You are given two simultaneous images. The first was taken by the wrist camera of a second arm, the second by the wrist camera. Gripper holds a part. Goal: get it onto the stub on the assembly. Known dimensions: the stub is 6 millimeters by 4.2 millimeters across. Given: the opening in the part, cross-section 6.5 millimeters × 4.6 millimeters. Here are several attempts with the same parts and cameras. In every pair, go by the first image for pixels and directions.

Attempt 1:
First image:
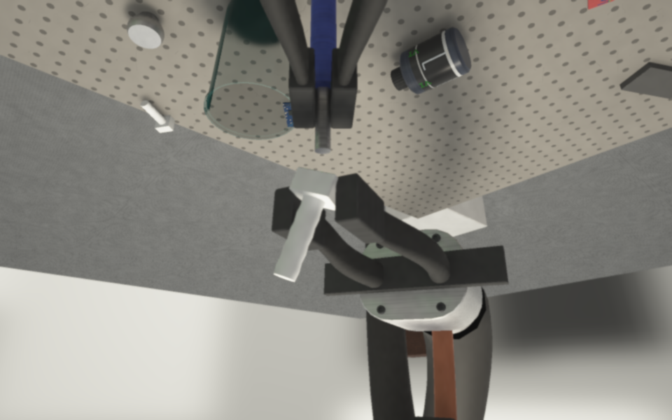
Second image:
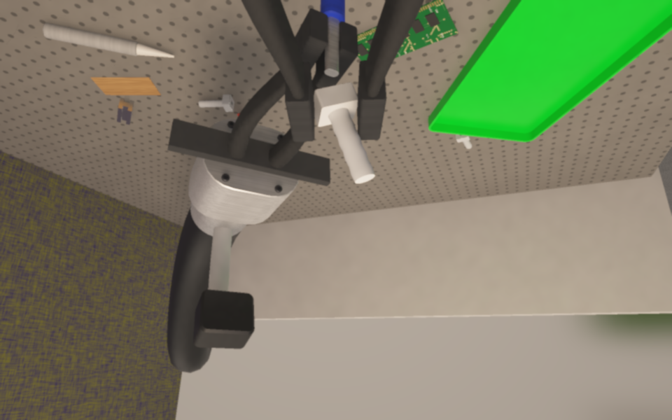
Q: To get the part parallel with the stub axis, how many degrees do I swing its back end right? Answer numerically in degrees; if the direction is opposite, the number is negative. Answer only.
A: 20
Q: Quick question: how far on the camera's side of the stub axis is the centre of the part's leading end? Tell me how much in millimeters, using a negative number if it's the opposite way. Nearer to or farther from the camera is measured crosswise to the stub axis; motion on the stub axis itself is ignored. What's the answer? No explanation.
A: 0.0
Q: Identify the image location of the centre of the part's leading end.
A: [322, 178]

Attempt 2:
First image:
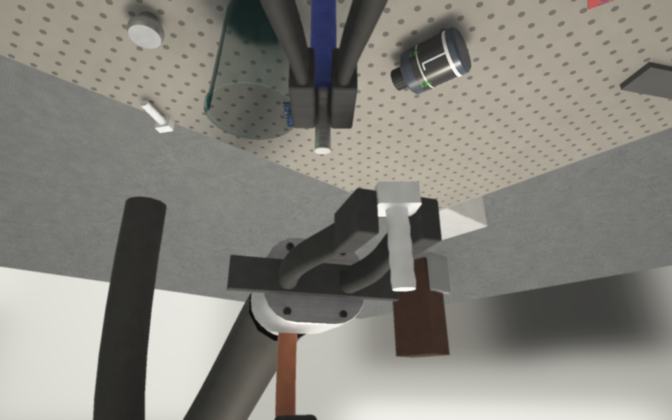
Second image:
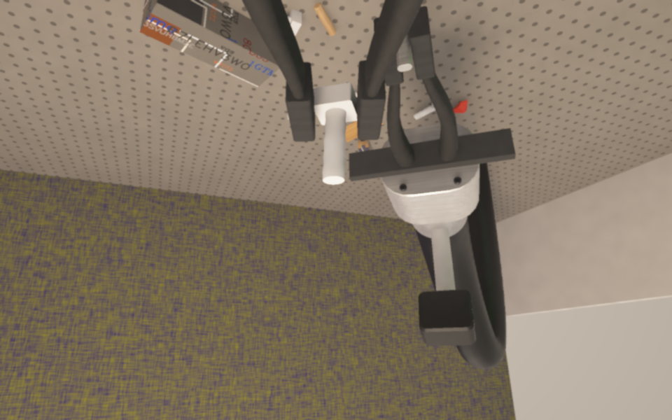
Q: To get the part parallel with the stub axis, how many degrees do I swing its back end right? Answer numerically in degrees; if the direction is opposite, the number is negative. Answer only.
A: -2
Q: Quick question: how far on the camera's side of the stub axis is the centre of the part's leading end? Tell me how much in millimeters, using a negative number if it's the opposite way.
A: -9.5
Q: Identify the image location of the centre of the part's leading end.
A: [394, 188]

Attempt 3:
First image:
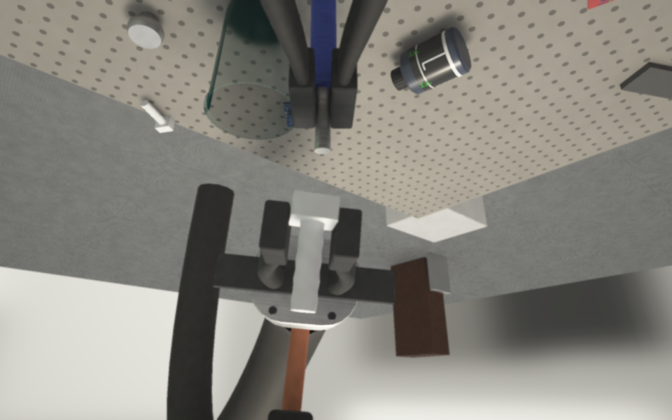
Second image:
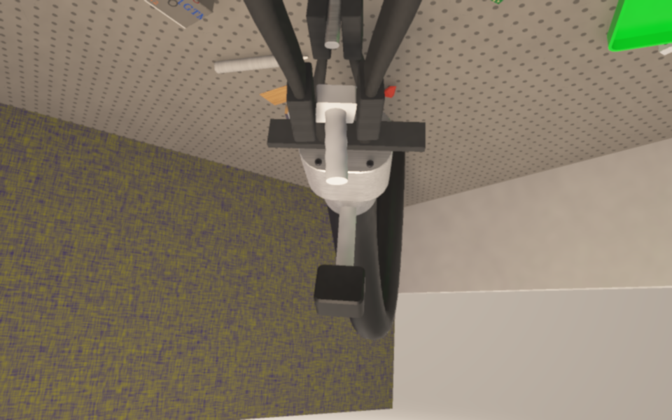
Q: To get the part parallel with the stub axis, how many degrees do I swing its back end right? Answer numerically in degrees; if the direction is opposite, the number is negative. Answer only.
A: 5
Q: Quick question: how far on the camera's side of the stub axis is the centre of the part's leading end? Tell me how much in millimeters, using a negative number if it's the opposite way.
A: 3.5
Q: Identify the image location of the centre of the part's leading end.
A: [315, 199]

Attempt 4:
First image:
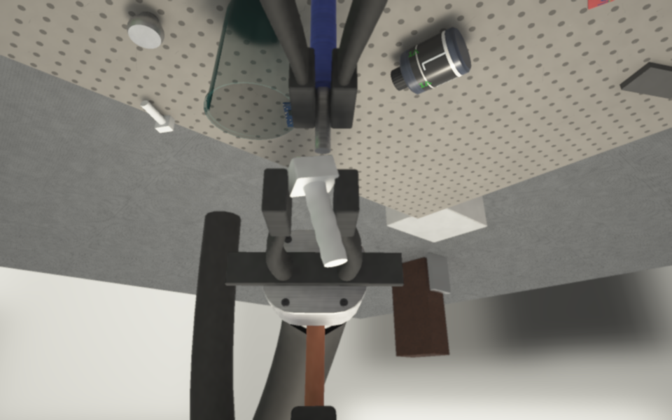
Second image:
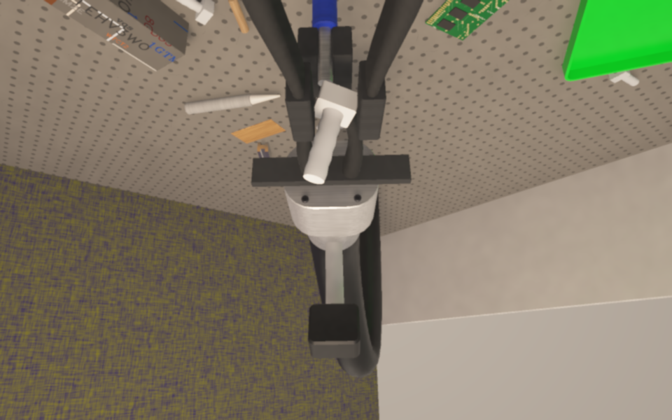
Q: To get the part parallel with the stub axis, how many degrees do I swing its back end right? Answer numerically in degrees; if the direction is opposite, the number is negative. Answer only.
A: -15
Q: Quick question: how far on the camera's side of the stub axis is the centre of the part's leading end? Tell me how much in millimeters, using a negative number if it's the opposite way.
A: 0.1
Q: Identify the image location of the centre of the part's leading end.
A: [308, 165]

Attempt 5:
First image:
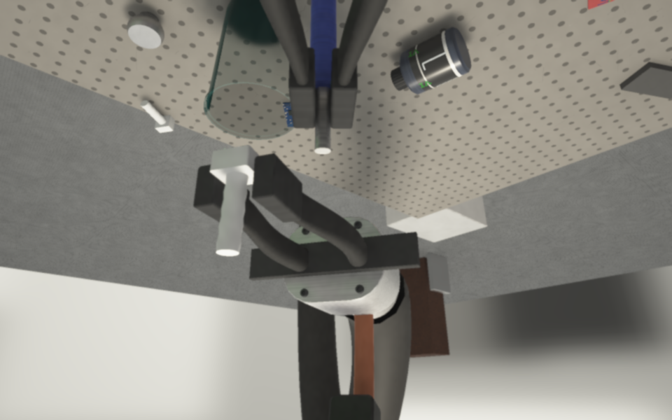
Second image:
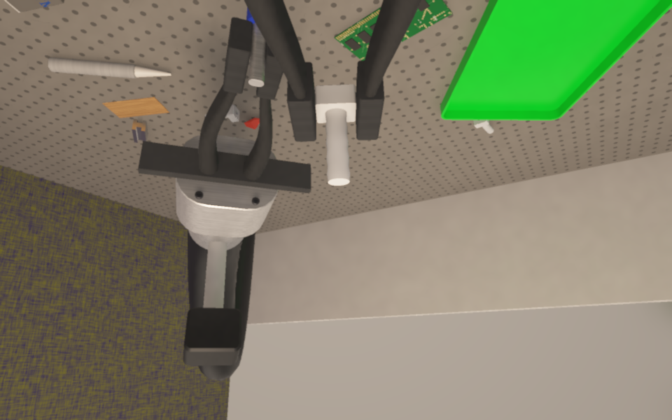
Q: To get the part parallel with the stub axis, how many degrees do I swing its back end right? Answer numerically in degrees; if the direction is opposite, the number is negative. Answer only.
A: 2
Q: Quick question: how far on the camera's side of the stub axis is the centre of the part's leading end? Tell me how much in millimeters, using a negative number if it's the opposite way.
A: -6.8
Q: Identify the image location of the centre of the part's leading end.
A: [240, 156]

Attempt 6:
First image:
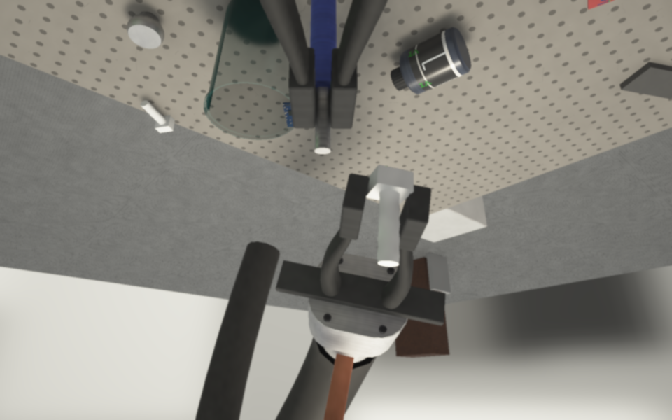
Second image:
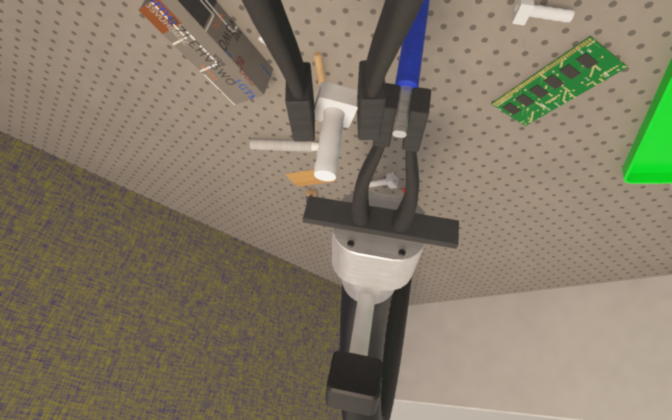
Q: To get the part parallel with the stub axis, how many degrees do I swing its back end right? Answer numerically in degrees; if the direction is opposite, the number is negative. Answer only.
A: 4
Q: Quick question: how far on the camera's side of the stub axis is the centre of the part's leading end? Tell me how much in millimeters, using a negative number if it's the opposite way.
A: -20.5
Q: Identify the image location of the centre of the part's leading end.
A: [389, 175]
